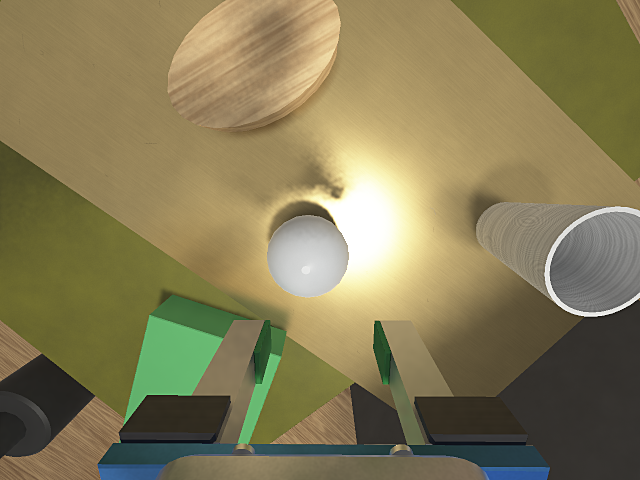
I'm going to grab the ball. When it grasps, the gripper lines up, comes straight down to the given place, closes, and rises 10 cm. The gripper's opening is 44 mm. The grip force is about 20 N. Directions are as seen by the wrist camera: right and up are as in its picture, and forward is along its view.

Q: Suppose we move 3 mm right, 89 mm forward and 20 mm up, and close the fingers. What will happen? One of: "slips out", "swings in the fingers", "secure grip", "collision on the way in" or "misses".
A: misses
